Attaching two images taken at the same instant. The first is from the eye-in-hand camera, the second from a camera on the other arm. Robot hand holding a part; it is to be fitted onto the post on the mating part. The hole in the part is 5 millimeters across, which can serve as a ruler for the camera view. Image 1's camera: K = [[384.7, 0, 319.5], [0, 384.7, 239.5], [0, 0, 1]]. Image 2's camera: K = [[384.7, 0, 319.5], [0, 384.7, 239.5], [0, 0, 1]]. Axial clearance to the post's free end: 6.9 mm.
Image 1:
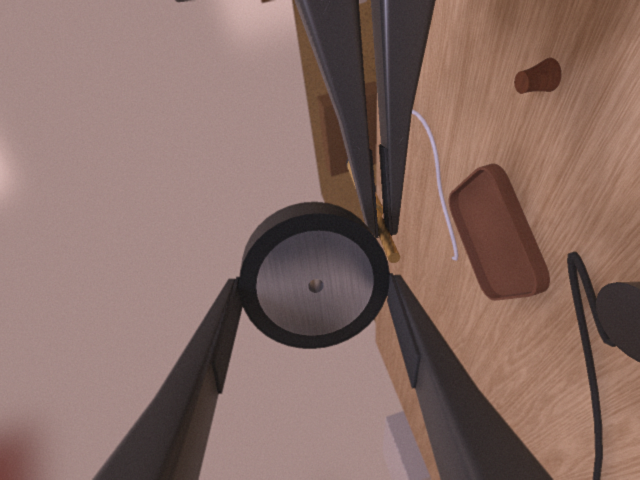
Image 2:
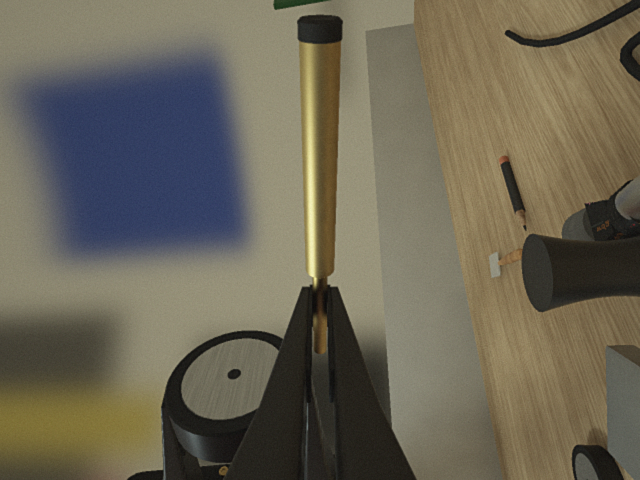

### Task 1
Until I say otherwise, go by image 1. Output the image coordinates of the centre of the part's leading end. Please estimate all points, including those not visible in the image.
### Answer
[311, 267]

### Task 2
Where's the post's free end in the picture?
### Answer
[394, 258]

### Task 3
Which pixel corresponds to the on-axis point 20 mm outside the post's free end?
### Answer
[408, 291]

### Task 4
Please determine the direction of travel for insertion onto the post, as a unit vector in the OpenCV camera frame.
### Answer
[-0.07, -0.52, 0.85]

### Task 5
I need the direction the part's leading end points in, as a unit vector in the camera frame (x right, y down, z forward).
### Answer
[-0.12, -0.36, 0.92]

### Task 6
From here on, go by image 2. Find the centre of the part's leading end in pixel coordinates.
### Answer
[234, 374]

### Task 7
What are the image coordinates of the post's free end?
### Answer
[319, 348]

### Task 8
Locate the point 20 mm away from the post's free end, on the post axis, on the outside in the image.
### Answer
[319, 380]

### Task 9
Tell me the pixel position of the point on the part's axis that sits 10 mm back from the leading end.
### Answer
[238, 393]

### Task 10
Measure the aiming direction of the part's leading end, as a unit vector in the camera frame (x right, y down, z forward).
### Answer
[-0.07, -0.88, -0.46]

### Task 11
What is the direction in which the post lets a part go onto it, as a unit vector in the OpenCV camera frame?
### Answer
[0.00, -0.80, -0.60]

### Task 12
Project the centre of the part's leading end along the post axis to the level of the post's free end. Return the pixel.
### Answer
[231, 362]

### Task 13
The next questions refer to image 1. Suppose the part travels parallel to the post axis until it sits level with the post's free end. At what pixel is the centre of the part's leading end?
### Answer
[310, 256]

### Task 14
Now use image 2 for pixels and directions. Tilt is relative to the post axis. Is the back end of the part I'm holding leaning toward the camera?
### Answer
Yes.

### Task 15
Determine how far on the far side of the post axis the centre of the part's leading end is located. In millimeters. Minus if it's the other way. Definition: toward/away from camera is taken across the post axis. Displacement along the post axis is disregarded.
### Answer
0

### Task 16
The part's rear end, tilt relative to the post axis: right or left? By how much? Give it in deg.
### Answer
2 degrees right

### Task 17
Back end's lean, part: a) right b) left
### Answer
a

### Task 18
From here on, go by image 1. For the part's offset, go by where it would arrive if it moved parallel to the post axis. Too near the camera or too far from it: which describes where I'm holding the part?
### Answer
Too near the camera.

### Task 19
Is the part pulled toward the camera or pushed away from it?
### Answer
pulled

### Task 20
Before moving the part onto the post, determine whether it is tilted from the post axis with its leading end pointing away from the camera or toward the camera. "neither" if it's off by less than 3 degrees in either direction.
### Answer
away

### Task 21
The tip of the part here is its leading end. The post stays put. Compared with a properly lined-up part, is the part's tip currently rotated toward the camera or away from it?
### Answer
The tip is rotated 9° away from the camera.
